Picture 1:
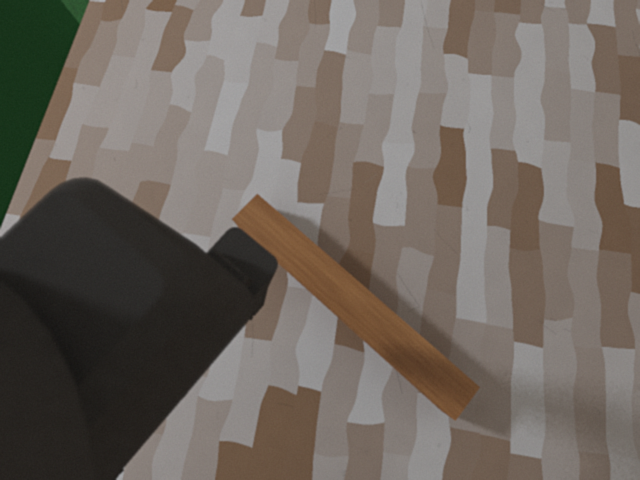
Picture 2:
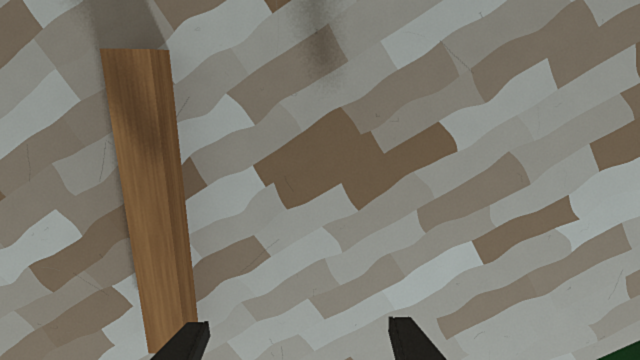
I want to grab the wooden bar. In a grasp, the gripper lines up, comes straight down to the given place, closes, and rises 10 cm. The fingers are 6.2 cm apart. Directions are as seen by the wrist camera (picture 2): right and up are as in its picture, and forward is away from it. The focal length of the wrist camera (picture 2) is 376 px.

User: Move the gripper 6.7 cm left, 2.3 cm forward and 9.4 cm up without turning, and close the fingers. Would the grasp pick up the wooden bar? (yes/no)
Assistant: yes
